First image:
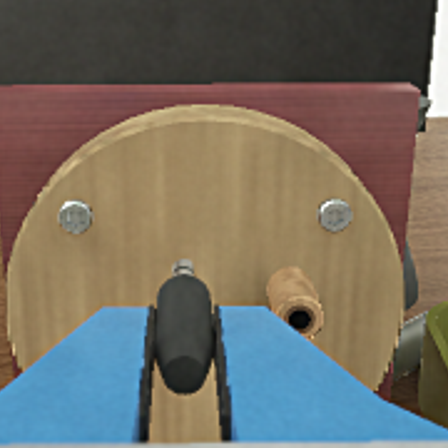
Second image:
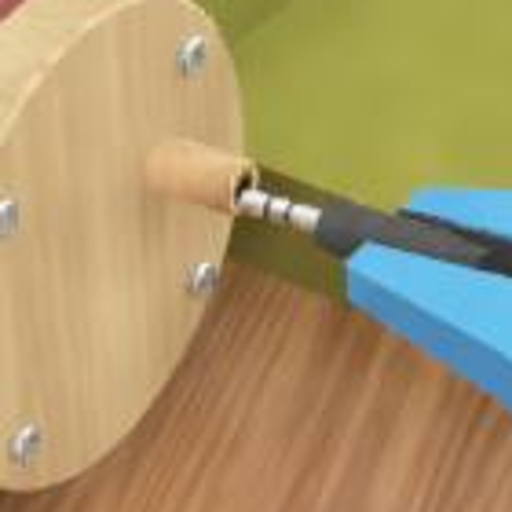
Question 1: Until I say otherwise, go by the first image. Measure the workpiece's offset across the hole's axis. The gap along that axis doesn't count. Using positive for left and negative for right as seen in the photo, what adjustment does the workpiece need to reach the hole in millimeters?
-18 mm
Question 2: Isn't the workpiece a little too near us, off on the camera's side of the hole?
Yes
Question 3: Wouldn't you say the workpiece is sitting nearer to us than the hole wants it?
Yes
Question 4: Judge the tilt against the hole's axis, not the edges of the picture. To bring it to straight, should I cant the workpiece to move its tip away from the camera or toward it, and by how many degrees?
Tip toward the camera, 2°
